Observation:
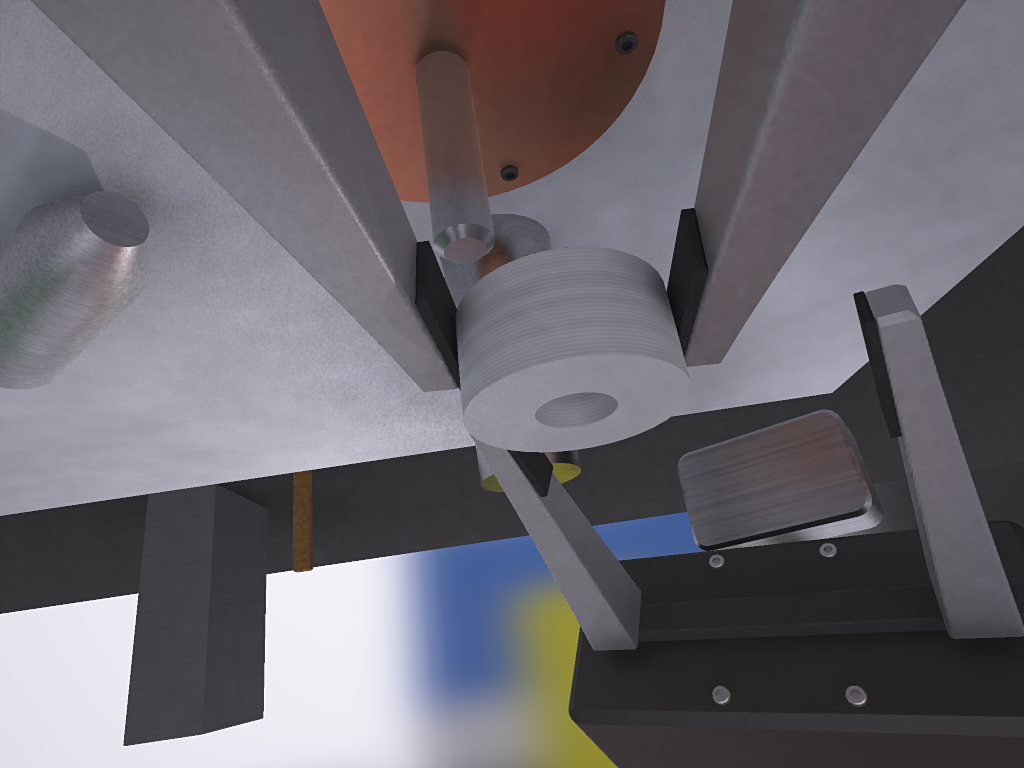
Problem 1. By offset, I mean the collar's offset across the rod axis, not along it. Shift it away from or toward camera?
Away
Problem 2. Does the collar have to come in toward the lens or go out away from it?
out
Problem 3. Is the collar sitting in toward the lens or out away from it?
in
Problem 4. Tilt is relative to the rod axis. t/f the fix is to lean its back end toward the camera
false
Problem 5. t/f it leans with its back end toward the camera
true
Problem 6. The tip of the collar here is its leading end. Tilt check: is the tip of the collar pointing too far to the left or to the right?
right
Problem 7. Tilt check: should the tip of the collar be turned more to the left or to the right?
left
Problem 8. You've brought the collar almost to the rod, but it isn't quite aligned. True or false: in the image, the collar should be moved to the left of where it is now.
True
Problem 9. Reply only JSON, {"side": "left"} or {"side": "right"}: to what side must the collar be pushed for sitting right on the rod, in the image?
{"side": "left"}
